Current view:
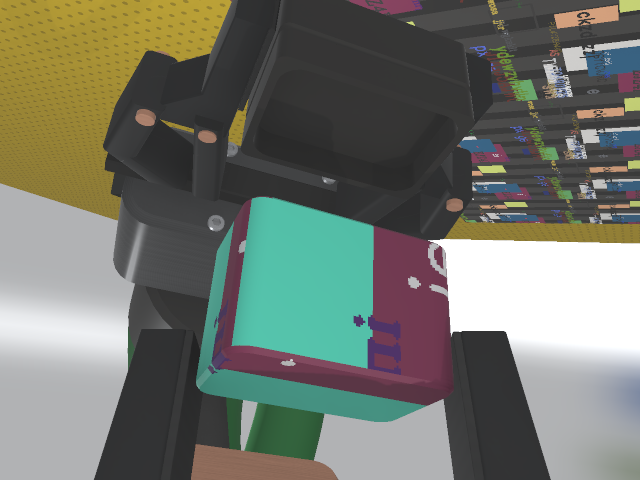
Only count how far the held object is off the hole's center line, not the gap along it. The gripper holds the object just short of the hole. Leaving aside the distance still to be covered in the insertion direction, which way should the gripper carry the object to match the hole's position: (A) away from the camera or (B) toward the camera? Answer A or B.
A
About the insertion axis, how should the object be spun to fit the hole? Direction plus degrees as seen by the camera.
CCW 2.2°
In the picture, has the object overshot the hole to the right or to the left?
It has overshot to the left.
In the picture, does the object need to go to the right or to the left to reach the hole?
It needs to go to the right.
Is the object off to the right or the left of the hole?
It's off to the left.
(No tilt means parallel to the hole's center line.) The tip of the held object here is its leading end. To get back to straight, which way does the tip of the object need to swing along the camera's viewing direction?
Away from the camera
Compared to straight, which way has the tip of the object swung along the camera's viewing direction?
Toward the camera
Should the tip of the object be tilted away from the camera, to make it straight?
Yes
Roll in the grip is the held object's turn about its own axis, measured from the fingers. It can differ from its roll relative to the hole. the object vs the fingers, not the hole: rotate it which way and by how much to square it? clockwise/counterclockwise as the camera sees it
counterclockwise, 23.0°
